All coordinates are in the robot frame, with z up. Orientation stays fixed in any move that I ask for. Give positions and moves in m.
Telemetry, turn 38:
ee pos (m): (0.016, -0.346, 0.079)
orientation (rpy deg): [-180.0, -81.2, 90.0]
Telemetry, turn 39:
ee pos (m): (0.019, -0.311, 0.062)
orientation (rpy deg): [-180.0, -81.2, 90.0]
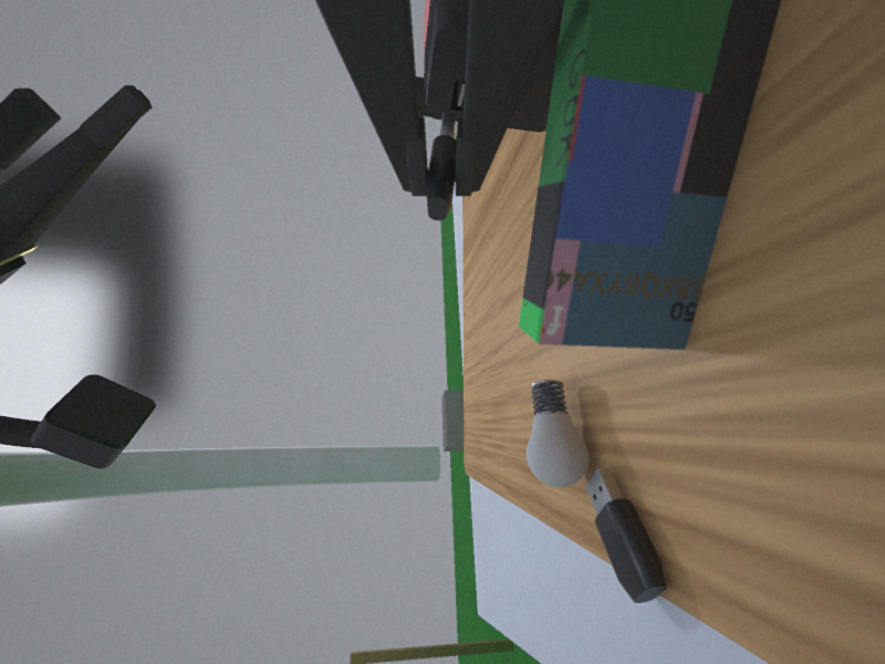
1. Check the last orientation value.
[-180.0, -81.2, 90.0]
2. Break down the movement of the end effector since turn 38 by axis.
(0.003, 0.035, -0.017)
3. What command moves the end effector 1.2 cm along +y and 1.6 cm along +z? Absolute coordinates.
(0.019, -0.299, 0.078)
